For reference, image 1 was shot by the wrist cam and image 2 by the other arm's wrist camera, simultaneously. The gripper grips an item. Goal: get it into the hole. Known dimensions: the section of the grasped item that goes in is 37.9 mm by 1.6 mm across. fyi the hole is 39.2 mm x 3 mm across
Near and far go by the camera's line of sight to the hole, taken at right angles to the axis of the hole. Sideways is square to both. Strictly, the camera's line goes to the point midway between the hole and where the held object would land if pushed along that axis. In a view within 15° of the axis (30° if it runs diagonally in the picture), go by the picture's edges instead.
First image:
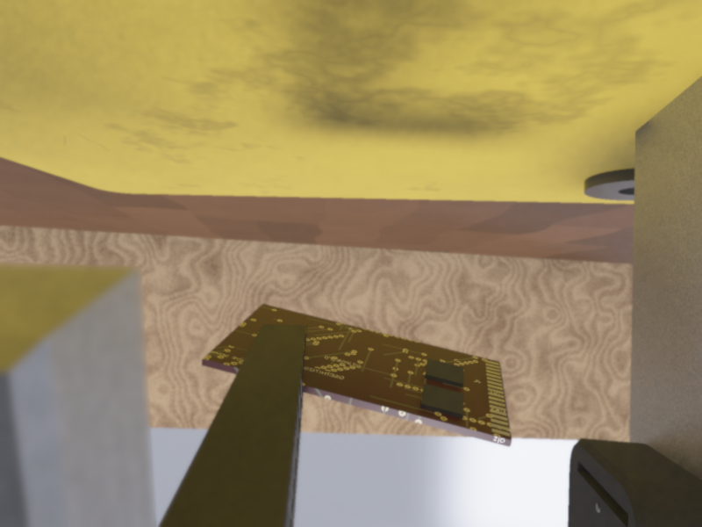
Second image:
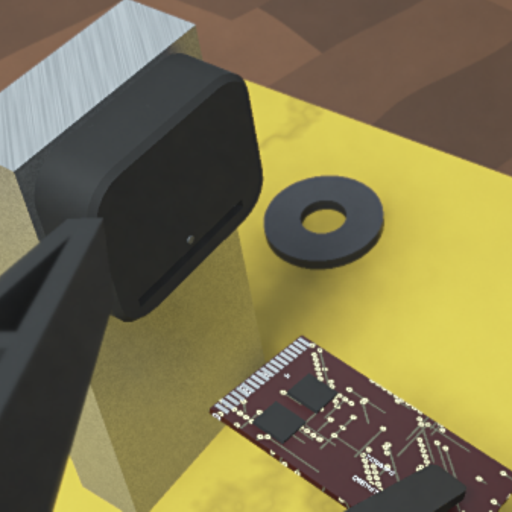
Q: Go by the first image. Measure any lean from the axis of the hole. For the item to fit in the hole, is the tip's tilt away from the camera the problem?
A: Yes

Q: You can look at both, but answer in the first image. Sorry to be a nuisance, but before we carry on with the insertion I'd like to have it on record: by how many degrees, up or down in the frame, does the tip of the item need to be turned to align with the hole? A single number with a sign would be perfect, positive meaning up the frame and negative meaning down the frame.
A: +10°

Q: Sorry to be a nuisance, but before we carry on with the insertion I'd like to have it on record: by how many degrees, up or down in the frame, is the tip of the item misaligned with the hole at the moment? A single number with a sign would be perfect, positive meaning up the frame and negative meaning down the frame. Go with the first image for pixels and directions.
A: -10°

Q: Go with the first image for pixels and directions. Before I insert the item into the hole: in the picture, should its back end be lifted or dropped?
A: Dropped

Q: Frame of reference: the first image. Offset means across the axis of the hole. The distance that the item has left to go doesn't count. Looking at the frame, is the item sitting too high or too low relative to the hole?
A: Too high

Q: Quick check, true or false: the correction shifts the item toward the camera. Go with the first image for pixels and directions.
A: False
